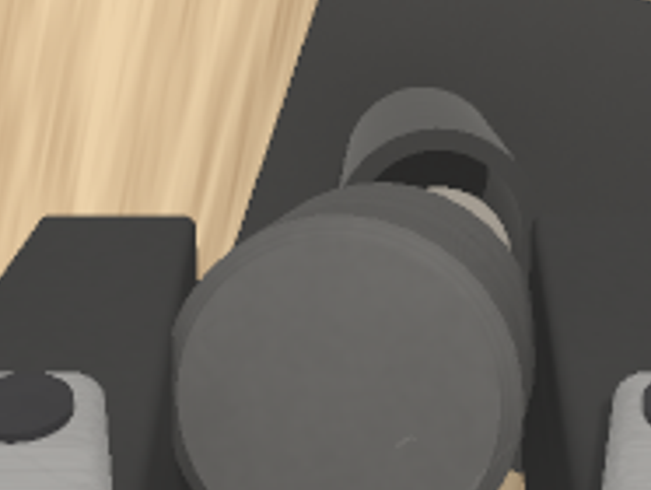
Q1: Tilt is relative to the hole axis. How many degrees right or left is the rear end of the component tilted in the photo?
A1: 8° left.

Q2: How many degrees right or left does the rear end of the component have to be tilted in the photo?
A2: 8° right.

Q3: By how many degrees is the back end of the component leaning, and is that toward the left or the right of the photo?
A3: 8°, toward the left.

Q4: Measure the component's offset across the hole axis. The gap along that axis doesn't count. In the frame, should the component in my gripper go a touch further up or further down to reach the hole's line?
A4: up

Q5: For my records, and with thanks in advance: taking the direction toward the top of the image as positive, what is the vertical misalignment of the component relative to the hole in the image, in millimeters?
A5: -0.8 mm
